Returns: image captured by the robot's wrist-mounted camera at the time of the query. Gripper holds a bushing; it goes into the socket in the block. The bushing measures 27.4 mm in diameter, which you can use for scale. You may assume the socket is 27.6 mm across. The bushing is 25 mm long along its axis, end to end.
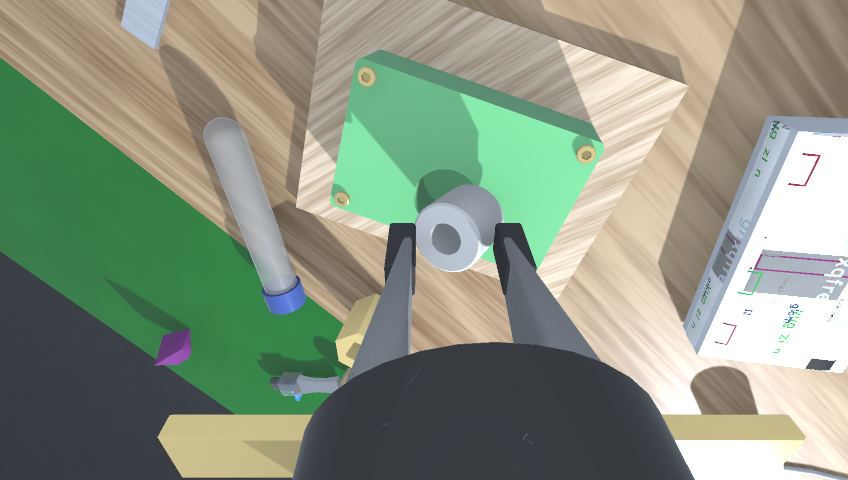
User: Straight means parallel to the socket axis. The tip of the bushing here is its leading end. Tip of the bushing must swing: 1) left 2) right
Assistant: 1

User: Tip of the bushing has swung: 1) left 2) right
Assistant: 2

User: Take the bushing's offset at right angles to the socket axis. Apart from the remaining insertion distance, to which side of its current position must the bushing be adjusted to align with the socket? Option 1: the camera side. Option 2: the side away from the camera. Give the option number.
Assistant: 1

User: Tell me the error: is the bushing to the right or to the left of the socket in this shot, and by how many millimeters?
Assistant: To the right, 12.2 millimeters

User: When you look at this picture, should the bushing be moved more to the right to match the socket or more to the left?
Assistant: left
